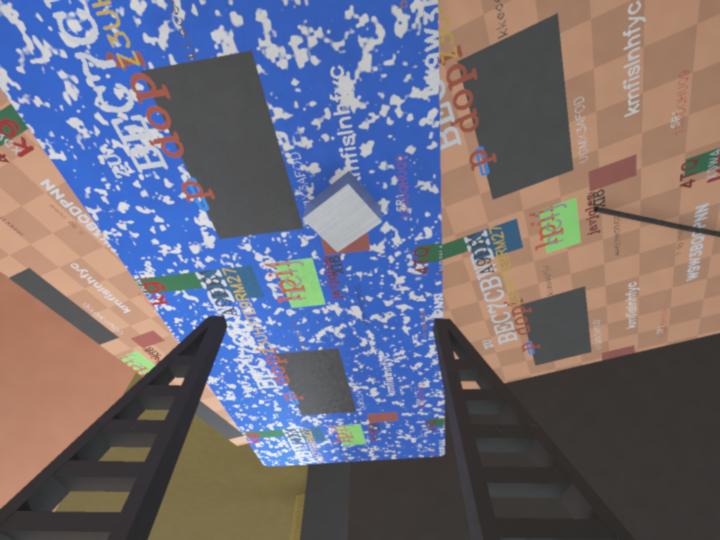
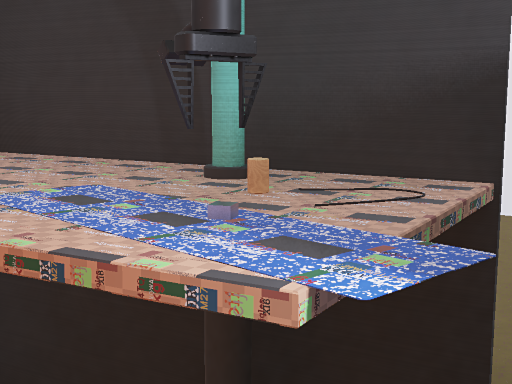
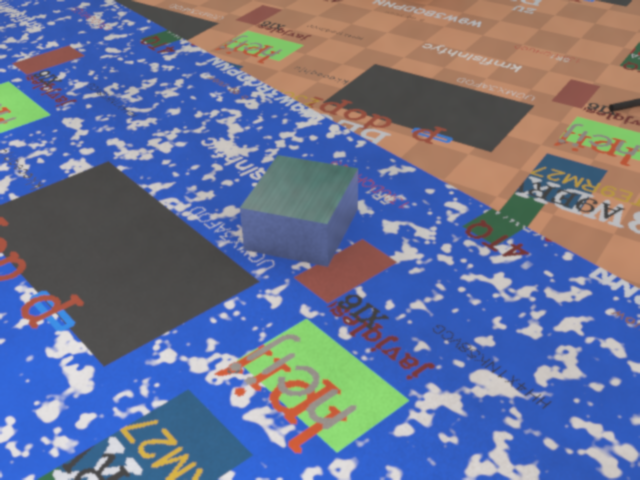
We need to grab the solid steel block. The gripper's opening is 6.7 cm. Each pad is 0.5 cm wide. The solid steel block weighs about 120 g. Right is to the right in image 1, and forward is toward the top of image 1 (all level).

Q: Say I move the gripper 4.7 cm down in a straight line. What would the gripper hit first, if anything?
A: Nothing
